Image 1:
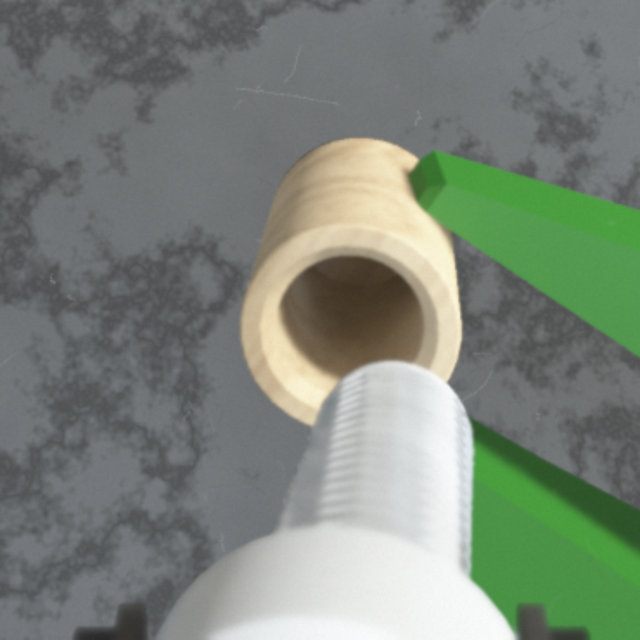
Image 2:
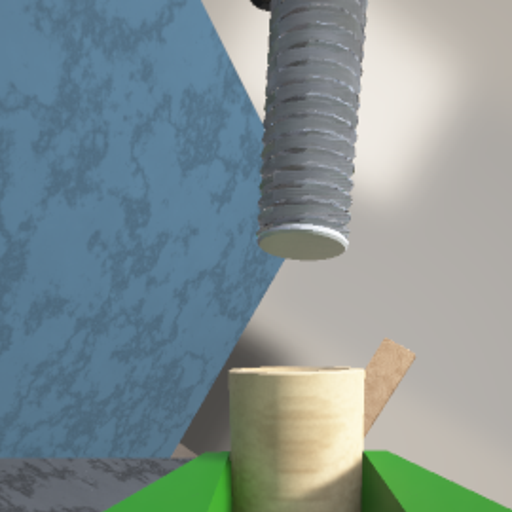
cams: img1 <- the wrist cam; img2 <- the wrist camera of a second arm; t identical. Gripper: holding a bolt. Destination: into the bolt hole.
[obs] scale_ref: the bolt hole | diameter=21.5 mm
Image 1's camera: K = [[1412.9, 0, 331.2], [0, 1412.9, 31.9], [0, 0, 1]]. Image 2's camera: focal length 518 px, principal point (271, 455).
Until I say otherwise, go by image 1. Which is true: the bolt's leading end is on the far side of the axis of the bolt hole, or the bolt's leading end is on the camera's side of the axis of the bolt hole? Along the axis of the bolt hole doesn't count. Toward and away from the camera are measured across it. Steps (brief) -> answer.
Image 1: tip at (393, 436), bolt hole at (349, 331)
Image 2: tip at (302, 247), bolt hole at (296, 369)
Let g be the gap along the axis, d the offset away from image 1's camera, and s the offset to the right in image 1
s ≈ 6.6 mm
In image 1 it looks 12.2 mm out along the axis: 0.38 g + 0.92 d - 0.04 s = 12.2
In image 2 it looks 25.3 mm out along the axis: 1.0 g - 0.02 d - 0.03 s = 25.3
Solving: g = 25.6 mm, d = 3.0 mm
Answer: Far side
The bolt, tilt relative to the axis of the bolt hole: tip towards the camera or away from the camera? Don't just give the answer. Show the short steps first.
If it were straight, the bolt would be seen about 26° from end-on
It's seen about 19° from end-on
Its tail end leans 26 - 19 = 7° towards the camera, so its tip points away from the camera
Answer: Away
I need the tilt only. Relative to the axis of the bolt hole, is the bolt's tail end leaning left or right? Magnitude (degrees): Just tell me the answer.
4 degrees left
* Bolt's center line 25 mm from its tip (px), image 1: (378, 512)
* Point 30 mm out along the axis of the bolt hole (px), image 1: (340, 426)
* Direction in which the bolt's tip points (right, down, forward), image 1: [0.11, -0.05, 0.99]
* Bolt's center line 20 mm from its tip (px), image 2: (308, 149)
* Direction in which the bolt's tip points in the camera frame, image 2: [-0.07, 0.99, 0.08]
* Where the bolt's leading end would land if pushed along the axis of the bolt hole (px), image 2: (301, 370)
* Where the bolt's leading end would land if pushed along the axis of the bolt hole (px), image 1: (394, 353)
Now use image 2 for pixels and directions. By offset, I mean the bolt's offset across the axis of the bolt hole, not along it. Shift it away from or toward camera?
Away
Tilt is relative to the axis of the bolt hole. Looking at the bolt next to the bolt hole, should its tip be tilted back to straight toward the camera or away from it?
Its tip should be tilted back away from the camera.
